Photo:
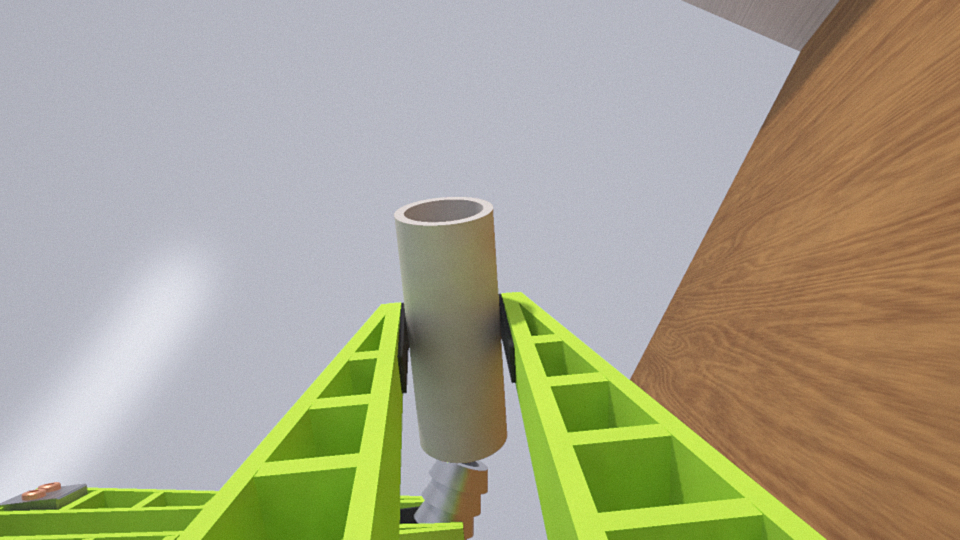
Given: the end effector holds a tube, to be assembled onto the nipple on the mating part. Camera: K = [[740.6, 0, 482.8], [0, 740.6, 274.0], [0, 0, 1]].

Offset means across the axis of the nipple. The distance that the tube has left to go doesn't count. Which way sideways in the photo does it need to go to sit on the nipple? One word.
right
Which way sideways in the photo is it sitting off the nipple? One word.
left
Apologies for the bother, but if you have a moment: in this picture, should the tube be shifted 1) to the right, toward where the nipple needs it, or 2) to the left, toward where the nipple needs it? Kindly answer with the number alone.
1
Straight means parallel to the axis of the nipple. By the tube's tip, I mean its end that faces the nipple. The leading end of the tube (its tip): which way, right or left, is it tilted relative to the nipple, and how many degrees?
Right, 19°
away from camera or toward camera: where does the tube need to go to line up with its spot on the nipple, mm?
away from camera, 17.6 mm
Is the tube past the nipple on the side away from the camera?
No
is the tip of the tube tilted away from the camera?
yes
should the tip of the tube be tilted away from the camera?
no
